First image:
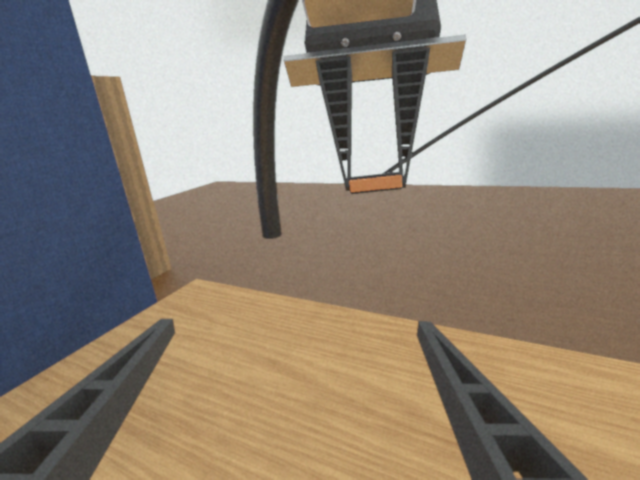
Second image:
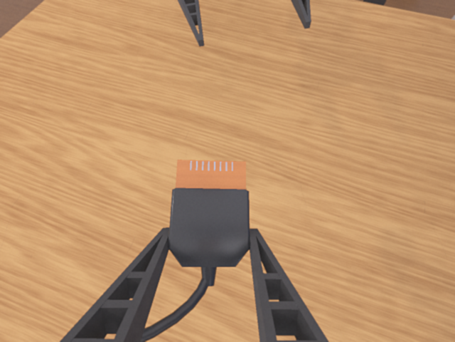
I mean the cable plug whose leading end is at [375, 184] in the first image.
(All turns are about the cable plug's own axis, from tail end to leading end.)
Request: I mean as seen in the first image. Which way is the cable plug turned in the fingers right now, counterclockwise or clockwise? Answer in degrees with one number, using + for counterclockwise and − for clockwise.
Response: 3
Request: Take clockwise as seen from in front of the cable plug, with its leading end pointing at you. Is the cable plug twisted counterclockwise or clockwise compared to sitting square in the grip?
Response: Counterclockwise
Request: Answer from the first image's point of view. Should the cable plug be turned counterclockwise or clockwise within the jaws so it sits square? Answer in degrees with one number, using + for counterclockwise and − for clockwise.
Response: -3
